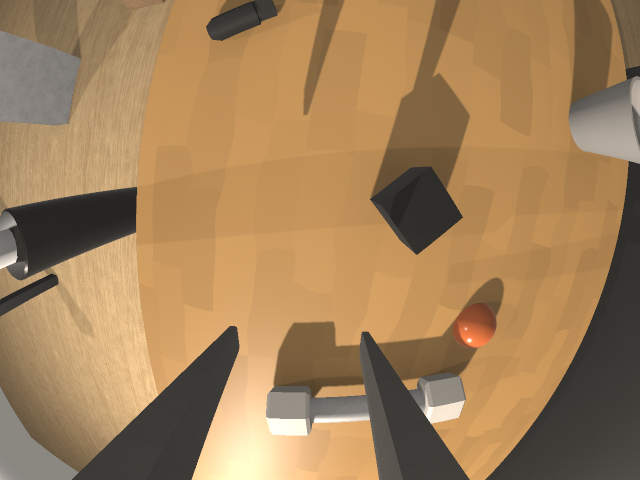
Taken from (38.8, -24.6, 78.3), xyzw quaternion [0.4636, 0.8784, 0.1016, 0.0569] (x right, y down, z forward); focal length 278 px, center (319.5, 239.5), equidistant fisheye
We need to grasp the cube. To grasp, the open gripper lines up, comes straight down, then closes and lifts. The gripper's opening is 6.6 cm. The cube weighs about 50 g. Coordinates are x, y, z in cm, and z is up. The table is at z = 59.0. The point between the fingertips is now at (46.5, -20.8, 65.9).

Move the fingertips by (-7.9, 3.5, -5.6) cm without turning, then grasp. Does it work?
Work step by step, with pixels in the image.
Open fingertips: (363, 233) and (452, 236)
Their height above the table: 1.3 cm
Way in: clear.
The fingers overlap it by 2.5 cm from their tips.
They meet a corner or a slope.
That's too steep for friction to hold.
Answer: No.

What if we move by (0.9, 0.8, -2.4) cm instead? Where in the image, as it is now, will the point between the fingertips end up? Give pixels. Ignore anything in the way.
(303, 335)

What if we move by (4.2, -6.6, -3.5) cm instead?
(190, 303)

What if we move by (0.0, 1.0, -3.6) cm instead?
(315, 317)

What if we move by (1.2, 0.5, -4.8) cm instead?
(300, 318)
